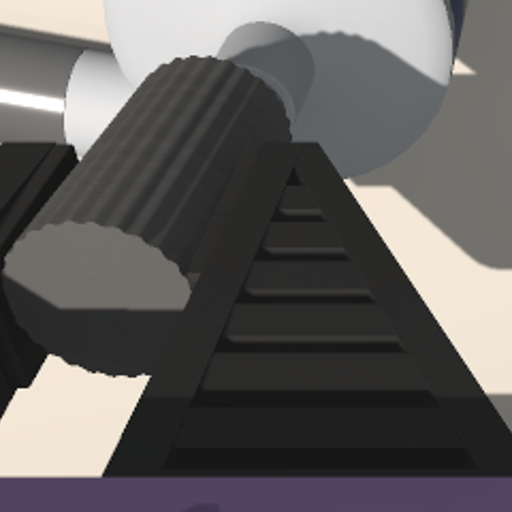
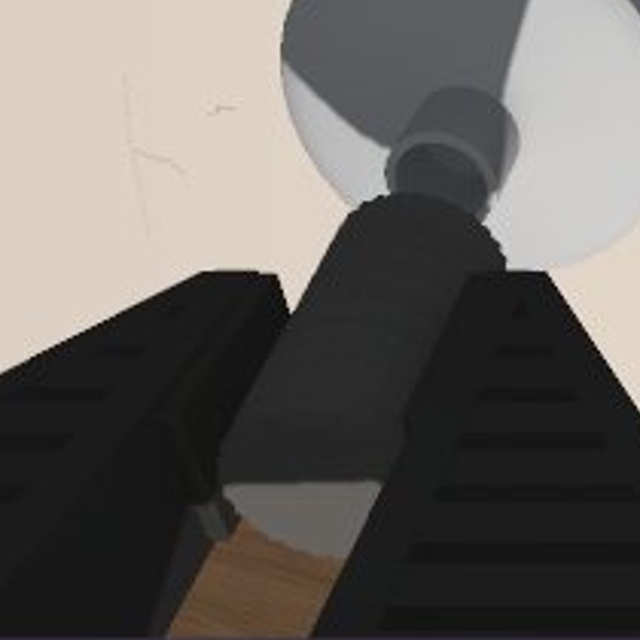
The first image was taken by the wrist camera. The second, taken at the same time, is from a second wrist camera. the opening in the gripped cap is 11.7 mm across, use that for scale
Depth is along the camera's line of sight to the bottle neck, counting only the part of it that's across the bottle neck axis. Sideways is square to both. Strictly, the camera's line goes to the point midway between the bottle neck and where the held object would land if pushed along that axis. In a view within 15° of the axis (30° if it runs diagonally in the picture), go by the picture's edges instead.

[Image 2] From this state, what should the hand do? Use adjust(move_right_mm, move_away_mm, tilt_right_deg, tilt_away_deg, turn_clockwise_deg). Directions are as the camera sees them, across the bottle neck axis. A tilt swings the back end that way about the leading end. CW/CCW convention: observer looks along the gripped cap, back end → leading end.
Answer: adjust(-1.9, -2.7, -2, -1, 0)
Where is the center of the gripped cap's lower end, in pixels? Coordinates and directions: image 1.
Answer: [214, 126]
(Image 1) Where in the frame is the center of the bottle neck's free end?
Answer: [245, 109]
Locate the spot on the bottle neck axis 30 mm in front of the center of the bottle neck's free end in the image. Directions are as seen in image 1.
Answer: [158, 280]
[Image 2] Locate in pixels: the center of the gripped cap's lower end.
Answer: [423, 265]
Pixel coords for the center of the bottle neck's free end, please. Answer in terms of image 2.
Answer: [440, 184]
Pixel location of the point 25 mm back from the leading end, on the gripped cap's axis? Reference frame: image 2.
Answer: [344, 449]
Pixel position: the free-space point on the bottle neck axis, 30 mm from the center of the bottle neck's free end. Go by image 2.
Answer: [340, 371]
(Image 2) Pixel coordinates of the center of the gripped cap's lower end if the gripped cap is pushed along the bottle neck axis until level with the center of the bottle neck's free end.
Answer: [448, 215]
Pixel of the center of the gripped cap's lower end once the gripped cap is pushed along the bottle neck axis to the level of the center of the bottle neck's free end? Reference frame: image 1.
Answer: [238, 81]
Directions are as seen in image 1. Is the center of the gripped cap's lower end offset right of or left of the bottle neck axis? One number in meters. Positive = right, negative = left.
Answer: -0.002
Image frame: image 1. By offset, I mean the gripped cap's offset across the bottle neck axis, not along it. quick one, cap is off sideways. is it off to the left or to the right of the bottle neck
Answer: to the left
